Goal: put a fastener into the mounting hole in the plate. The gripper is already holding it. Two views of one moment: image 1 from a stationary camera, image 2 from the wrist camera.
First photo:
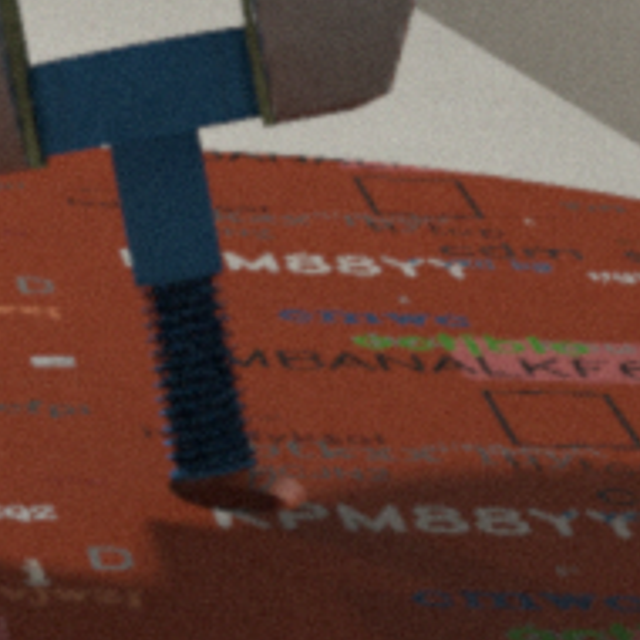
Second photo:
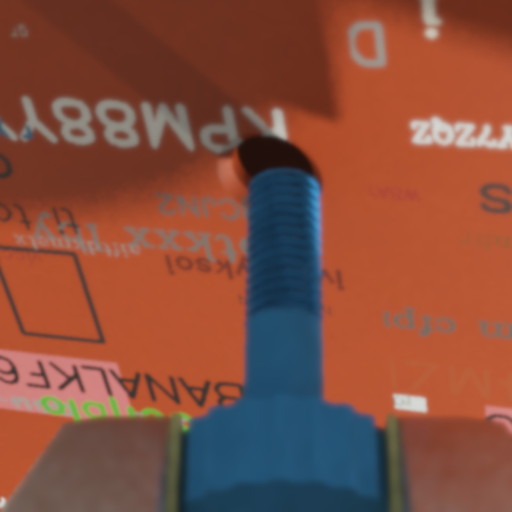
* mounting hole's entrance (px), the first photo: [237, 490]
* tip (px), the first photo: [215, 472]
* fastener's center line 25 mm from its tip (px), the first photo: [144, 86]
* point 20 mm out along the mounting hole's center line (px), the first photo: [260, 188]
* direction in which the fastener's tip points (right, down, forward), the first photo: [0.18, 0.98, 0.13]
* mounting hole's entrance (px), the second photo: [269, 176]
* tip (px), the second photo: [283, 188]
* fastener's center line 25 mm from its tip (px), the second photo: [283, 483]
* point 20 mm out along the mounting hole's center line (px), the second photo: [192, 357]
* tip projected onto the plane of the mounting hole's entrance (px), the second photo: [287, 179]
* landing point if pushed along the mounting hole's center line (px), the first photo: [214, 488]
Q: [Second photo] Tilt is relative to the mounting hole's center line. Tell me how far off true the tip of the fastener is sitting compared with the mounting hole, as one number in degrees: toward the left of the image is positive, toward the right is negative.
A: 17.9°
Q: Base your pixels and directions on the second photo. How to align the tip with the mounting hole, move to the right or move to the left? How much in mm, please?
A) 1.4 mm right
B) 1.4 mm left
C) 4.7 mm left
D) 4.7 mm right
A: B
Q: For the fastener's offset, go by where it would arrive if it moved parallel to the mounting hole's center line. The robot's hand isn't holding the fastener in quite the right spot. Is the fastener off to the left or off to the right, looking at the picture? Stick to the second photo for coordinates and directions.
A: It's off to the right.
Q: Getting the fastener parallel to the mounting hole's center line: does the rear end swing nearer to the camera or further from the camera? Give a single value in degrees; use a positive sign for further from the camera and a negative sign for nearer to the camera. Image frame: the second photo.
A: -8.7
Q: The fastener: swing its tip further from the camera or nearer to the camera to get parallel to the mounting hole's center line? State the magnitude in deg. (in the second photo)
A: further, 8.7°
